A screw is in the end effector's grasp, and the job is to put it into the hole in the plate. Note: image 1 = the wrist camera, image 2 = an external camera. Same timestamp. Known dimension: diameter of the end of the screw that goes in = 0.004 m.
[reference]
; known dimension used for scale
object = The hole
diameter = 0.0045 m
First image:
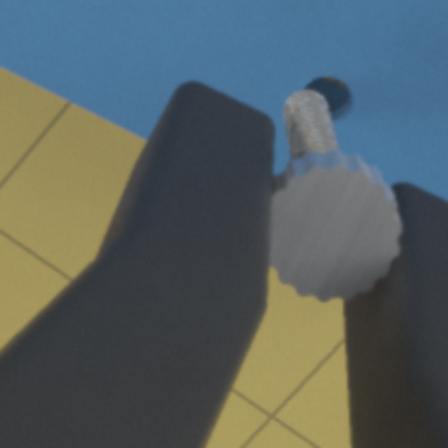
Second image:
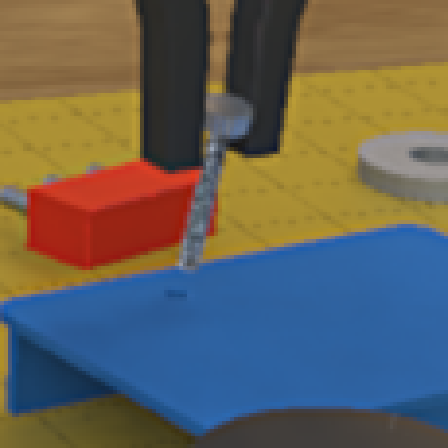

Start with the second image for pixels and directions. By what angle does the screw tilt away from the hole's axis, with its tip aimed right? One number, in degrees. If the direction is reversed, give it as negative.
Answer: -9

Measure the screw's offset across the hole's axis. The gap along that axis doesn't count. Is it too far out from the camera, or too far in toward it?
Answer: Too far out from the camera, 1.0 mm.

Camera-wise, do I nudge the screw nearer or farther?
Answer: nearer

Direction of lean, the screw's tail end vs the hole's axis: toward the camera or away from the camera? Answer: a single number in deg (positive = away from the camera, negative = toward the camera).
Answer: -9

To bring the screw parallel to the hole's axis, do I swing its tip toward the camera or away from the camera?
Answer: Toward

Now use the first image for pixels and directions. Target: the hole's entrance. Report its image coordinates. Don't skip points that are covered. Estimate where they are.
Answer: [325, 100]

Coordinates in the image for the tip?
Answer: [305, 110]

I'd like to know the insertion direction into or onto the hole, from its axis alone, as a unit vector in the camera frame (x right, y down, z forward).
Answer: [0.00, -0.32, 0.95]

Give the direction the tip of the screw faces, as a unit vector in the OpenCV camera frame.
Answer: [-0.07, -0.12, 0.99]

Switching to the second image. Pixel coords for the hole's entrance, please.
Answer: [176, 293]

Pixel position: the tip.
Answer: [188, 267]

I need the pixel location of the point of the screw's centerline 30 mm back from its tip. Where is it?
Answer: [222, 121]

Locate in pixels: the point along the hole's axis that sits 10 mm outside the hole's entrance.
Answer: [178, 241]

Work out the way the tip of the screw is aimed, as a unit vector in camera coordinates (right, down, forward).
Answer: [-0.24, 0.85, 0.46]

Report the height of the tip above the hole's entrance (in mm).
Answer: 4.8 mm

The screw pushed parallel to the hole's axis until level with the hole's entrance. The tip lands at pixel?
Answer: [187, 291]

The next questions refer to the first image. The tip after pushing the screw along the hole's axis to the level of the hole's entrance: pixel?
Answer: [306, 86]

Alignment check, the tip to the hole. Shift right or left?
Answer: Right

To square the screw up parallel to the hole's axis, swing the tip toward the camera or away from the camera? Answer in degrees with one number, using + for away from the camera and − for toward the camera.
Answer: -12
